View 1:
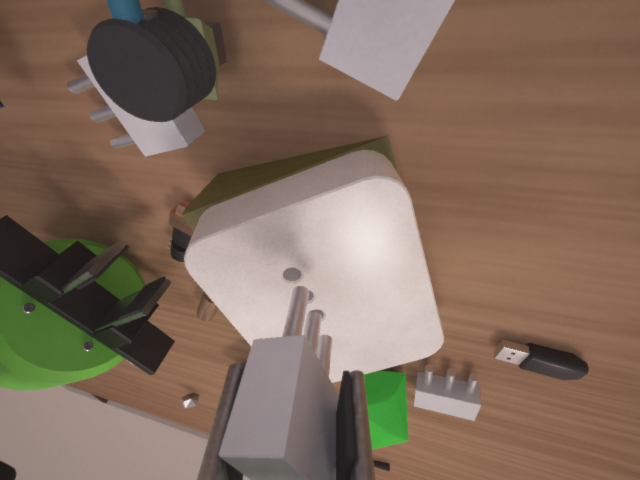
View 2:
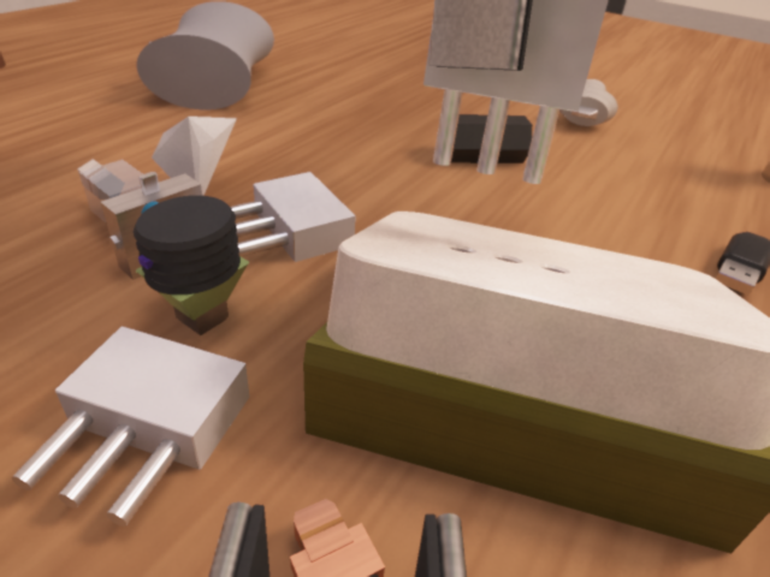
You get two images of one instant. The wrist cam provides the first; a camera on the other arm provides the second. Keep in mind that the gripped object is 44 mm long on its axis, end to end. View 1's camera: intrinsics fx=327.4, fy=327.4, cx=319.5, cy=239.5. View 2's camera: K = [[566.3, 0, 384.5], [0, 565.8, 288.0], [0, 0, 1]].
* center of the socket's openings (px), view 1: (304, 297)
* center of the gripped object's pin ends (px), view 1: (314, 316)
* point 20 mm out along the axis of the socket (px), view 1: (306, 341)
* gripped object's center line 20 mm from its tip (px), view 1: (304, 378)
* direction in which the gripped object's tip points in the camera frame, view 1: [0.11, -0.64, 0.76]
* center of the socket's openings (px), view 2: (507, 258)
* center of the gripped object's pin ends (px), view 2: (485, 171)
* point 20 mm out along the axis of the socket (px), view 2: (525, 181)
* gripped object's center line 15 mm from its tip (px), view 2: (497, 113)
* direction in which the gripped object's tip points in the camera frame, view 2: [-0.12, 0.88, 0.46]
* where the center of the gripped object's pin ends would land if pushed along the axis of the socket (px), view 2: (469, 245)
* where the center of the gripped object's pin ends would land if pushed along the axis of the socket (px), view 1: (311, 273)
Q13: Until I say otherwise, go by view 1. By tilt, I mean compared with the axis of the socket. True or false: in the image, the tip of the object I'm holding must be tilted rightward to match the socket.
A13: False
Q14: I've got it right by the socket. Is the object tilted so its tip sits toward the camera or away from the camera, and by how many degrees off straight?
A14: Tip toward the camera, 4°
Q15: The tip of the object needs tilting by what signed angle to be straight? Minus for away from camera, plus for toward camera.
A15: -4°
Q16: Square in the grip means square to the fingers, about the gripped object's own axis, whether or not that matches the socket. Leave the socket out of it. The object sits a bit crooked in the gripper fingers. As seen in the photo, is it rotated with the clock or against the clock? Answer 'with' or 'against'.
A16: against
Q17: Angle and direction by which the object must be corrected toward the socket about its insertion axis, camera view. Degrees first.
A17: 3° counterclockwise
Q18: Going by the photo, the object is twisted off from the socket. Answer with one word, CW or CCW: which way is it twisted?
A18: CW
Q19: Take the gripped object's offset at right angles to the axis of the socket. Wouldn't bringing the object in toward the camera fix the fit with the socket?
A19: No
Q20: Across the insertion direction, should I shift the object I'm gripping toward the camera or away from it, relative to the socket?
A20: I should shift it away from the camera.
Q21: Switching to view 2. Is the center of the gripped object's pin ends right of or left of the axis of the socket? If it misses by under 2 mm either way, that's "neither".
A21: left
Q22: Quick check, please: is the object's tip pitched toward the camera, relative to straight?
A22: No
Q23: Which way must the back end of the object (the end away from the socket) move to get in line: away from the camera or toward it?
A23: Away from the camera
